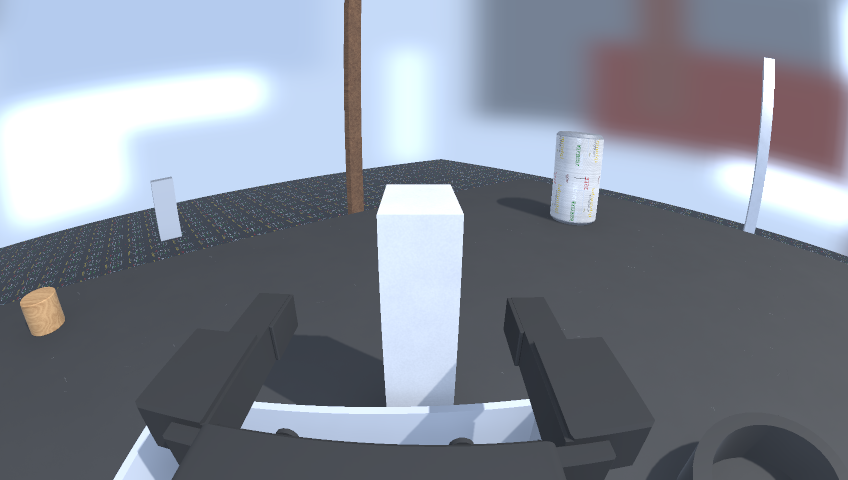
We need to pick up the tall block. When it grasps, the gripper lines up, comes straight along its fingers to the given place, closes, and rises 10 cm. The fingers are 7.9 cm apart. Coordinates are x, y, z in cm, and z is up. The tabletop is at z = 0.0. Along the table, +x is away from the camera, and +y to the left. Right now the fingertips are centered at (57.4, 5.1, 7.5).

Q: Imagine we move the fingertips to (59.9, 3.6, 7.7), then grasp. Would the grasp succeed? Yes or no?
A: Yes

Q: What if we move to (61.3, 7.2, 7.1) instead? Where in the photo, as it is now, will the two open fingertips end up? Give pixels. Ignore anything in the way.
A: (280, 273) and (443, 276)

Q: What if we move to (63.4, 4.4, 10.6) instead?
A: (339, 193) and (499, 194)

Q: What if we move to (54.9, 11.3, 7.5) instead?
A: (135, 330) and (323, 352)

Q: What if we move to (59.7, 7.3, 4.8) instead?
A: (275, 332) and (441, 338)
